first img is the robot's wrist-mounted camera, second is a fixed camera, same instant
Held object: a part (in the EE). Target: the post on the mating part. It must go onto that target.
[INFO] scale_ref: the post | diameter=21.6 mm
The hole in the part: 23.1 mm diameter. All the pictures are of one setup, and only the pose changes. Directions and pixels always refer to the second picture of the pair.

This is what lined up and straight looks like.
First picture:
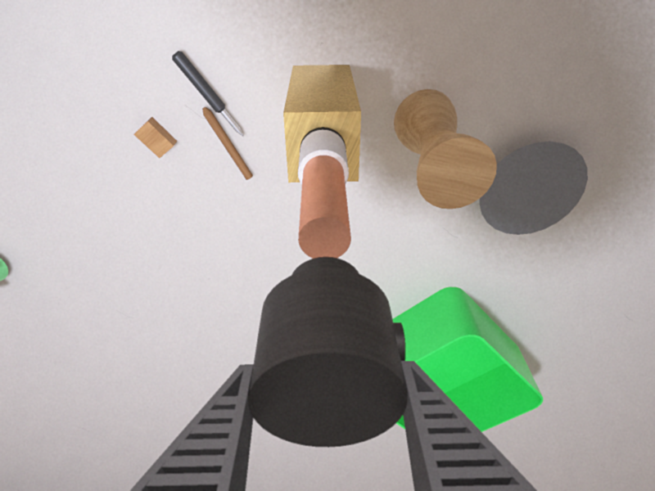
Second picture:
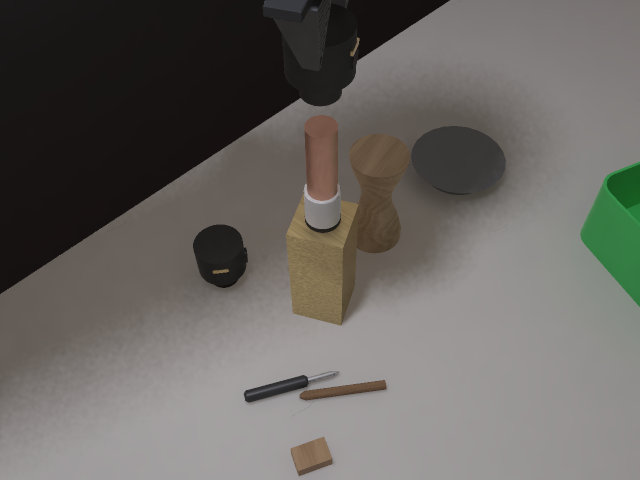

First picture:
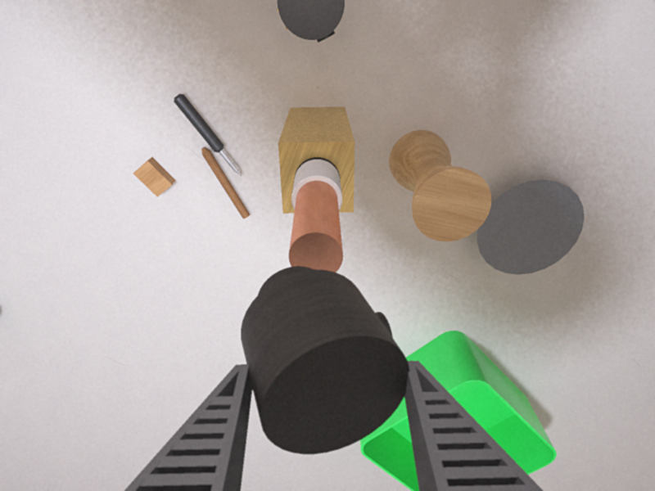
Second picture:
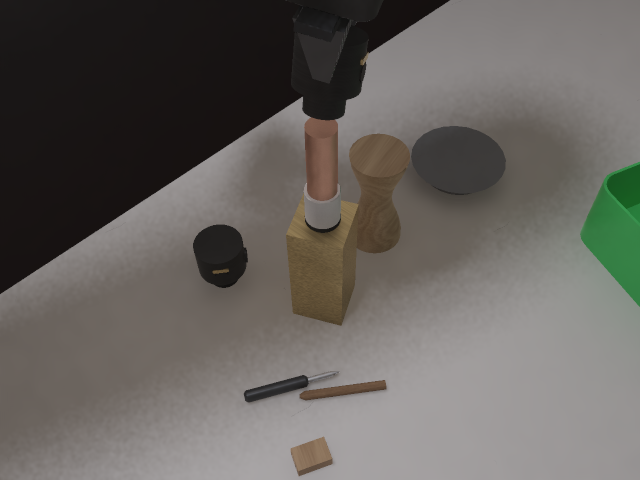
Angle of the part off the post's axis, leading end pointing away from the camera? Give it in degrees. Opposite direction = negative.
-17

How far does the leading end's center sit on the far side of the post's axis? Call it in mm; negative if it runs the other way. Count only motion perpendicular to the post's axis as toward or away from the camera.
-9.0

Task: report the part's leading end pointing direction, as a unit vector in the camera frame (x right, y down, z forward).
[-0.10, 0.81, 0.58]

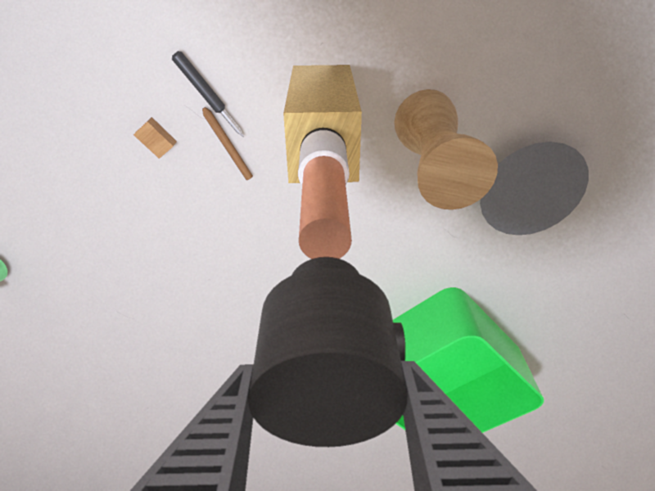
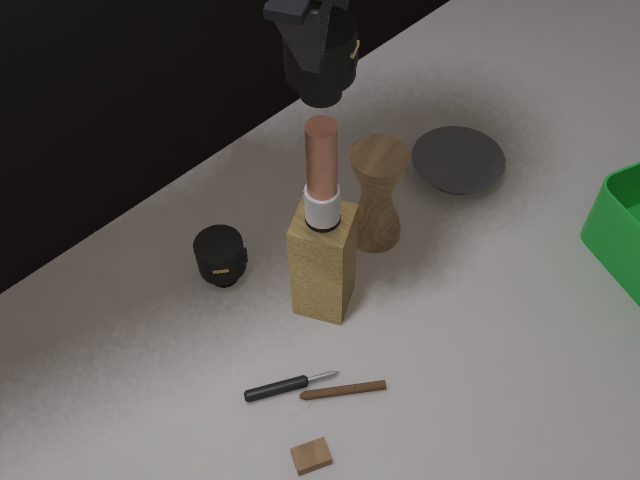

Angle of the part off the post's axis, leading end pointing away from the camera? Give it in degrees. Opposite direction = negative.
0

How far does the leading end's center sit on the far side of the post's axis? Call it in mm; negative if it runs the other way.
-0.2

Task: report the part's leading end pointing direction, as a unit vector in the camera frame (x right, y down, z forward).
[0.01, 0.61, 0.79]
